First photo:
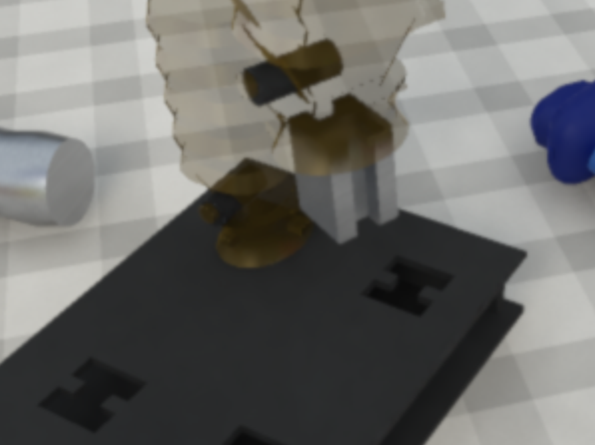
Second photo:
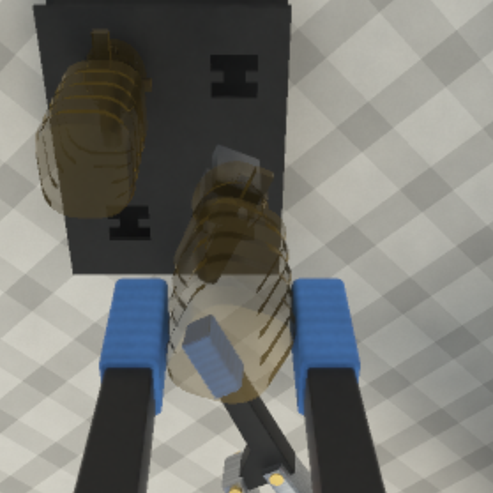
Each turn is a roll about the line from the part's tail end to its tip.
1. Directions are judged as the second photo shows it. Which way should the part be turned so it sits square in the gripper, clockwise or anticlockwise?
anticlockwise
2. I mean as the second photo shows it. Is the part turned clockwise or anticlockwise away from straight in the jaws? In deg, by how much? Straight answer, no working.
clockwise, 23°
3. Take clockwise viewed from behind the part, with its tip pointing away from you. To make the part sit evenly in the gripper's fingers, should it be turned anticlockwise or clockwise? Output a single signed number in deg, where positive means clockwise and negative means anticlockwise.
-23
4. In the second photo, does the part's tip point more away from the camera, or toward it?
away
